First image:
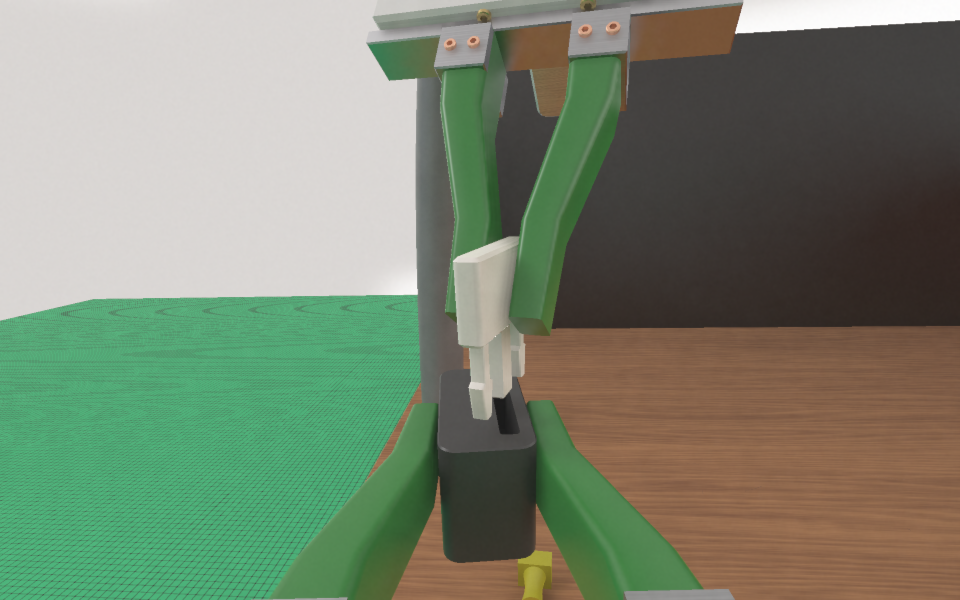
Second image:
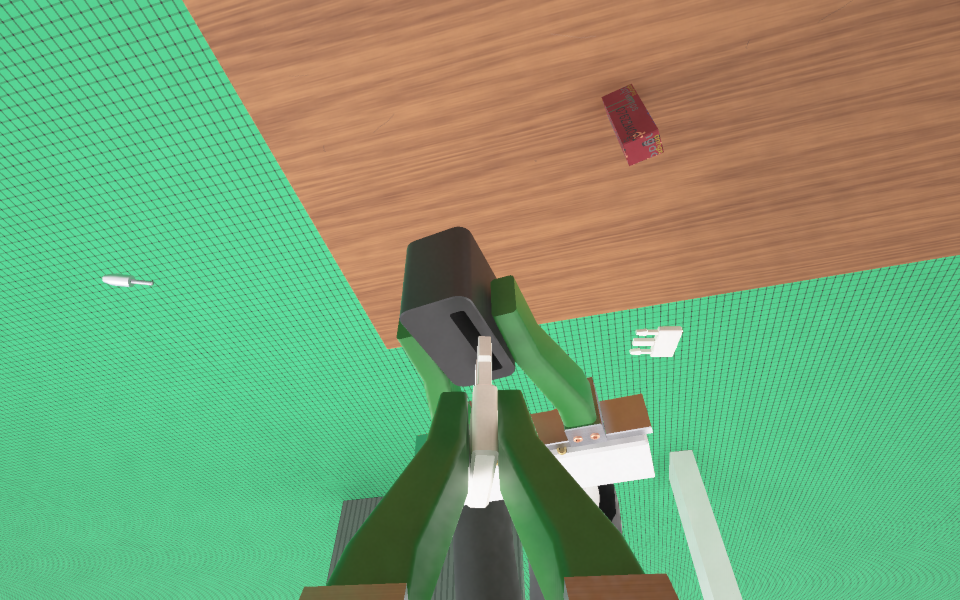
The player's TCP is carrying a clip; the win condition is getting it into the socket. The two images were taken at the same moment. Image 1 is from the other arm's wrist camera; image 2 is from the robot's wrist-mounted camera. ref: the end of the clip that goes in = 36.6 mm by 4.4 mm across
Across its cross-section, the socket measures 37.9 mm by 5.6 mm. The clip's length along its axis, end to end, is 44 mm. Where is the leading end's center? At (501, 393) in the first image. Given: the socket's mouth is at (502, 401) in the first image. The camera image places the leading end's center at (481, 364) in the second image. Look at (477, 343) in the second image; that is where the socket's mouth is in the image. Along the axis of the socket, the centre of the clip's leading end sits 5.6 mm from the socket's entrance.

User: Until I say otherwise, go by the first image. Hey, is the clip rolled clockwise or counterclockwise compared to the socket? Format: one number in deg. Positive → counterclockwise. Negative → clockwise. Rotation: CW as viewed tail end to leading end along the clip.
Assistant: -26
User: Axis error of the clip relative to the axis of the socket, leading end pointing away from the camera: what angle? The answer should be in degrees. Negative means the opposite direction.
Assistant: -2
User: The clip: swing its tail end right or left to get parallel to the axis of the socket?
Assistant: right
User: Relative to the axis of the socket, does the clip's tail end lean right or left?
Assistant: left
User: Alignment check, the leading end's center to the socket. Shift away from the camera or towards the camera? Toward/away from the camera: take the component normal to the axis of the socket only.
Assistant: away
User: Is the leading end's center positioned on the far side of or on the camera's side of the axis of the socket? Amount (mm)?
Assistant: 5.6 mm to the camera's side
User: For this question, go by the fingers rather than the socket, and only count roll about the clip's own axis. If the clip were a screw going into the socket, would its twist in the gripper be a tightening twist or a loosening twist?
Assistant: It would be a tightening twist of 5 degrees.
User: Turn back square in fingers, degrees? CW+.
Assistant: -5°
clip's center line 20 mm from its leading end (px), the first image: (498, 328)
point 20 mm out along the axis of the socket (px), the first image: (502, 340)
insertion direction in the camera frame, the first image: [0.02, 0.96, 0.28]
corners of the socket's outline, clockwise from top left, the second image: (448, 314), (463, 309), (503, 368), (490, 371)
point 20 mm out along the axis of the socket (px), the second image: (479, 391)
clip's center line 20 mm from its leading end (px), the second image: (481, 413)
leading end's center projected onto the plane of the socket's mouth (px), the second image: (481, 352)
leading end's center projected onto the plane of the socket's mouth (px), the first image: (501, 410)
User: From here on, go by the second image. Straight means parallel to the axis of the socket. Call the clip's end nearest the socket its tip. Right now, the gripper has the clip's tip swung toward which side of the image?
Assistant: Right
